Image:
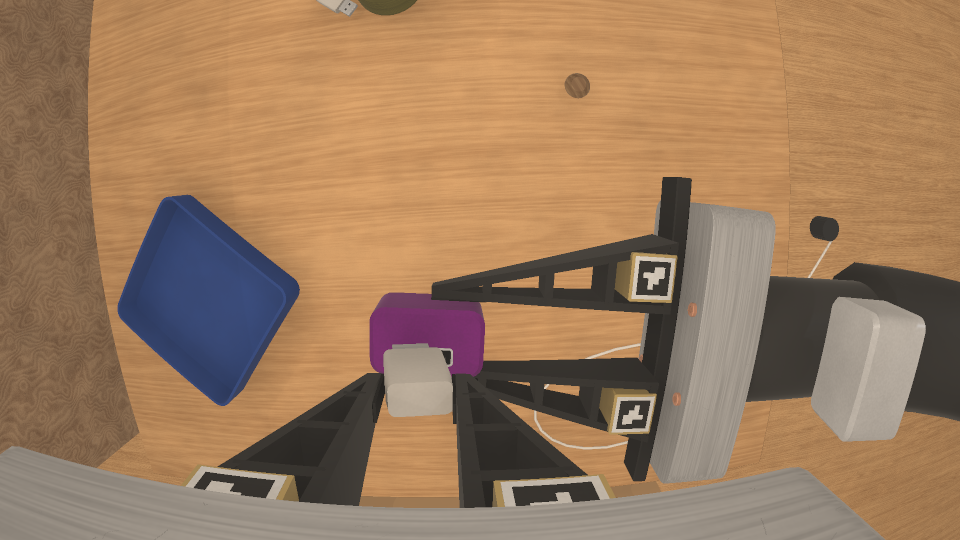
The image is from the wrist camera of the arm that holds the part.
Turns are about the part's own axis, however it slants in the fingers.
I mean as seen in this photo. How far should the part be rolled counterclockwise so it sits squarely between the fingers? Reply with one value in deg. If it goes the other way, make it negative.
0

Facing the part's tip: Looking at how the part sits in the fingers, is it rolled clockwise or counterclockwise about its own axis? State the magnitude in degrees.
0°

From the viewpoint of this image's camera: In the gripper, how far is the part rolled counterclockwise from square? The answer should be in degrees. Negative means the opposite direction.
0
